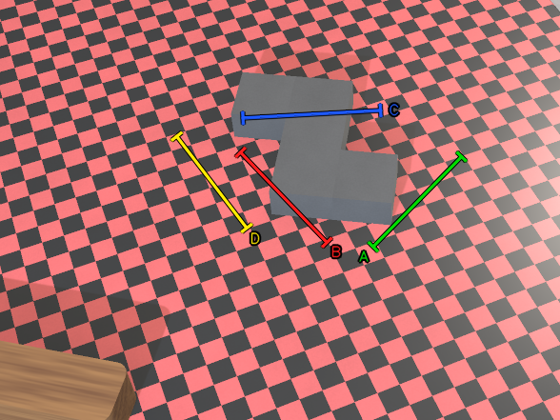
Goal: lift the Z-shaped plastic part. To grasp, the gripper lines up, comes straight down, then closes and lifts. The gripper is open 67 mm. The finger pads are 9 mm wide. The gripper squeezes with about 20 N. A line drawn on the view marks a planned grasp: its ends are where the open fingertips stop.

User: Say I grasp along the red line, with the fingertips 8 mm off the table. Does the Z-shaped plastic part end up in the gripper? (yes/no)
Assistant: no
